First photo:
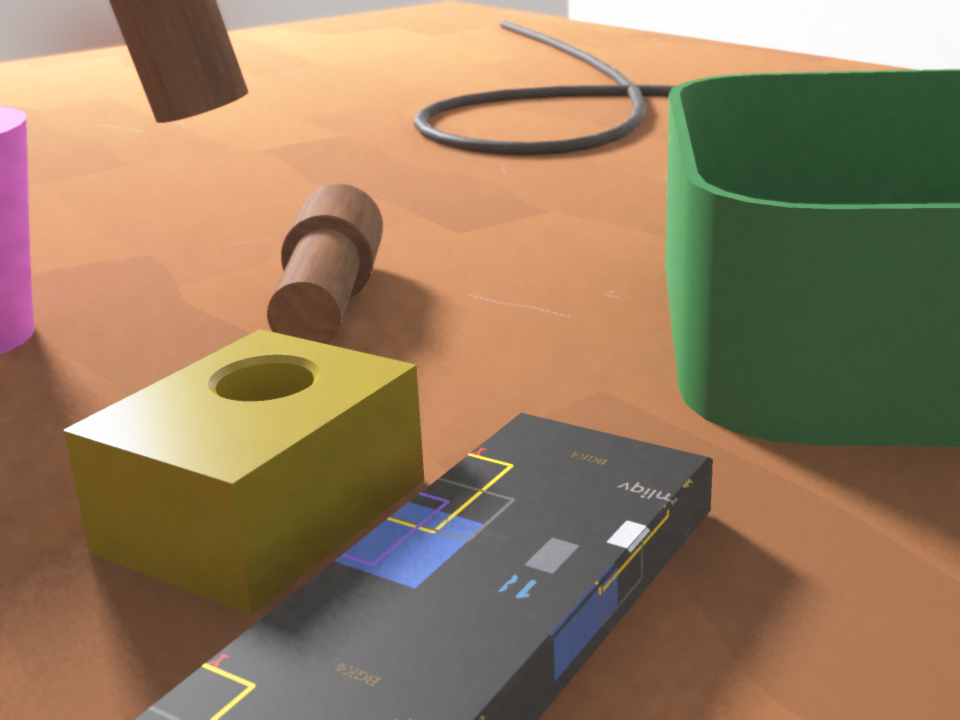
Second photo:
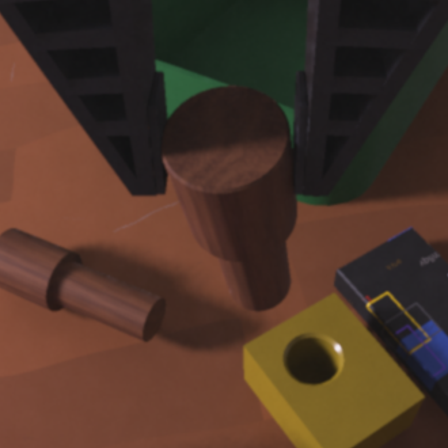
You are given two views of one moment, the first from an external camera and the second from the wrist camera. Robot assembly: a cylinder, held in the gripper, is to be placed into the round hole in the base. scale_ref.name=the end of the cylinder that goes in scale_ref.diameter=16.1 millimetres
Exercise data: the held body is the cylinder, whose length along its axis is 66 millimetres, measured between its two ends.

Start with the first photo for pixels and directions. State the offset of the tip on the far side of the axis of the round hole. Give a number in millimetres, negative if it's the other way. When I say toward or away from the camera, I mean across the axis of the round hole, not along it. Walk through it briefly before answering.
The first photo: tip at [202, 106], round hole at [264, 377]
The second photo: tip at [259, 281], round hole at [313, 358]
Let g be the gap along the axis, d the offset away from the first photo's camera, and s the offset to the right in the first photo
s ≈ -4.3 mm
In the first photo it looks 46.2 mm out along the axis: 0.91 g + 0.41 d = 46.2
In the second photo it looks -16.6 mm across the axis (right is positive): -1.0 d + 0.01 s = -16.6
Solving: g = 43.3 mm, d = 16.6 mm
So: 16.6

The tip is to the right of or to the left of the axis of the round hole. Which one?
left

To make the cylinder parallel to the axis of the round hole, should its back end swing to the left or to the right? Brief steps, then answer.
Tip at [202, 106]
10 mm back along its center line: [180, 47]
If it were straight, that would be at [194, 45]
The difference has a component of 13.8 px to the left
At about 6.24 px/mm, that's 13.8 / 6.24 = 2.2 mm
Its back end leans asin(2.2 / 10) = 13° that way, so its tip points to the right
So: right

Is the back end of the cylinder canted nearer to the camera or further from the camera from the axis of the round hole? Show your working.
Tip at [202, 106]
10 mm back along its center line: [180, 47]
If it were straight, that would be at [194, 45]
The difference has a component of 0.6 px further from the camera
At about 0.94 px/mm, that's 0.6 / 0.94 = 0.6 mm
Its back end leans asin(0.6 / 10) = 3° that way, so its tip points nearer to the camera
So: further

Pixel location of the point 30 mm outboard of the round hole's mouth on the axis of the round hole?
[242, 207]

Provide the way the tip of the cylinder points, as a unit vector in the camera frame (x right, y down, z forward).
[0.27, 0.88, 0.38]

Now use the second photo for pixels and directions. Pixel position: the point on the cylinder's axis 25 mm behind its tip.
[249, 238]

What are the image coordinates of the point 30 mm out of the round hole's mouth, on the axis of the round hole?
[321, 306]

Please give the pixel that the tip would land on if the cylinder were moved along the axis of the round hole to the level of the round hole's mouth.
[258, 361]

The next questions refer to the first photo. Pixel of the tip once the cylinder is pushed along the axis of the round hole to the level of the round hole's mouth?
[234, 343]
